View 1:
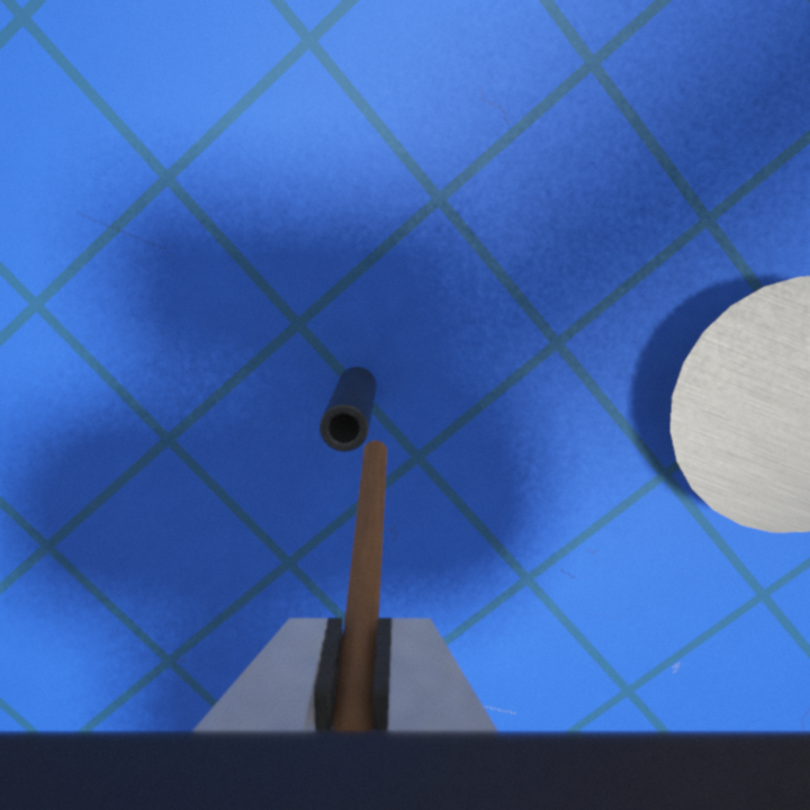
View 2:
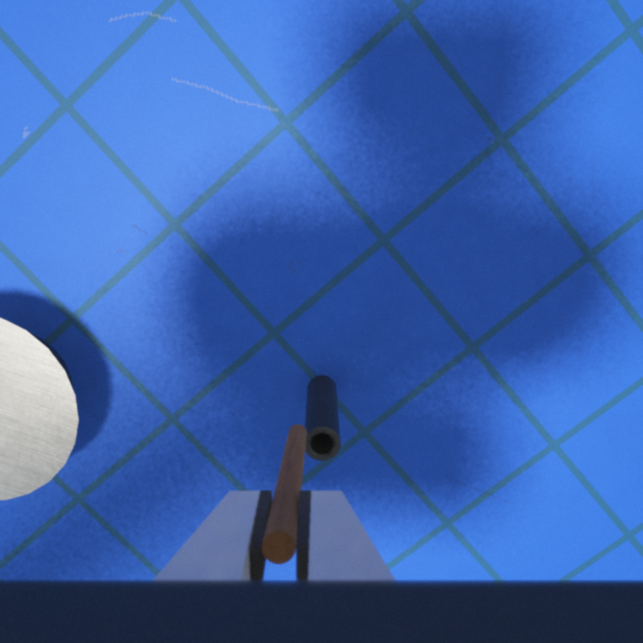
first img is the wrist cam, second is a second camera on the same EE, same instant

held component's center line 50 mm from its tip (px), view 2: (285,505)

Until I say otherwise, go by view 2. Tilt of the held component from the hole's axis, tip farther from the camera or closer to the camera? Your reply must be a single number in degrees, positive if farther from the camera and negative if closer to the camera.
12

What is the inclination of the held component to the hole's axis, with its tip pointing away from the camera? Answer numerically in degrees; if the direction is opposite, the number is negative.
12
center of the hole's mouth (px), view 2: (322,444)

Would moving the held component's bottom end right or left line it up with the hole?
right

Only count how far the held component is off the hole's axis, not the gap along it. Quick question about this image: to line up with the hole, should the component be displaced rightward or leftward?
It should be displaced rightward.
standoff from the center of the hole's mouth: 1.5 mm
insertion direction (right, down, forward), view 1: [0.00, -0.23, 0.97]
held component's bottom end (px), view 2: (297,433)
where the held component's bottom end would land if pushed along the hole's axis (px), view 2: (297,430)
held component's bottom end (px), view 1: (375,450)
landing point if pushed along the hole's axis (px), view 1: (375,448)
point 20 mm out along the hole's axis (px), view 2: (322,485)
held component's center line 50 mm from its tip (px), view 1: (360,637)
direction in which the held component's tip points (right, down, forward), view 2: [0.00, -0.03, 1.00]

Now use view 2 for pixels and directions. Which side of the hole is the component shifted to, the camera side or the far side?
The camera side, 3.7 mm.

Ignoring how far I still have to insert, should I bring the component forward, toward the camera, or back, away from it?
I should bring it back.
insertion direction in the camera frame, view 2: [0.00, -0.23, 0.97]
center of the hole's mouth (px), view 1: (343,429)
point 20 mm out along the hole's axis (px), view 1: (333,461)
